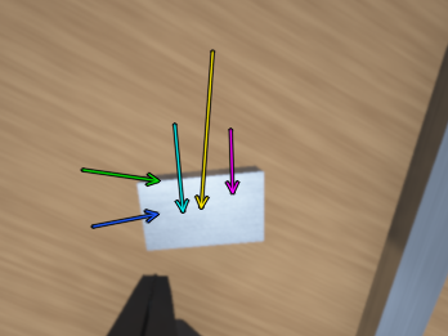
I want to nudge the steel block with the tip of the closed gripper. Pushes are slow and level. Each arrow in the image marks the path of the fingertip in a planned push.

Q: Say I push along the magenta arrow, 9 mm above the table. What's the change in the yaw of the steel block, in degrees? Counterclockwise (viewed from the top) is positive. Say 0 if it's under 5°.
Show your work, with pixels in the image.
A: The push goes from [230, 129] to [232, 192].
In the image, it goes mostly down.
The center of mass is at [201, 207].
The push's line passes right of the center of mass.
Pushing down, right of the center of mass, turns it clockwise.
Answer: -26
